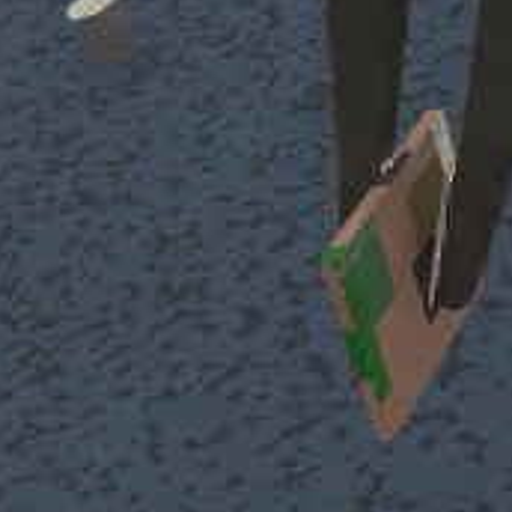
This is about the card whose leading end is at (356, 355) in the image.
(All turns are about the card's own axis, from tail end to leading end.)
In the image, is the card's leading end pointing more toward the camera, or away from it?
Toward
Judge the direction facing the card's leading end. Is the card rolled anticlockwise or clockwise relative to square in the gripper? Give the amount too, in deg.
Anticlockwise, 19 degrees
